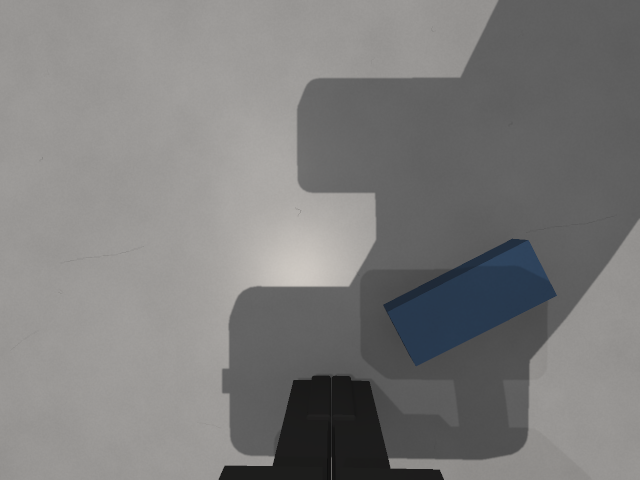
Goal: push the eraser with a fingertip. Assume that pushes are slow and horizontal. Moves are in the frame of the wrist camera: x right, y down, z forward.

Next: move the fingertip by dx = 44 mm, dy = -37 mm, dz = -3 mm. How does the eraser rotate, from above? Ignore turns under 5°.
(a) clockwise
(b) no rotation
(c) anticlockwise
b

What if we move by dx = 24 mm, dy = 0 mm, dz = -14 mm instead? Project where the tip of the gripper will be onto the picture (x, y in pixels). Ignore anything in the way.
(400, 426)
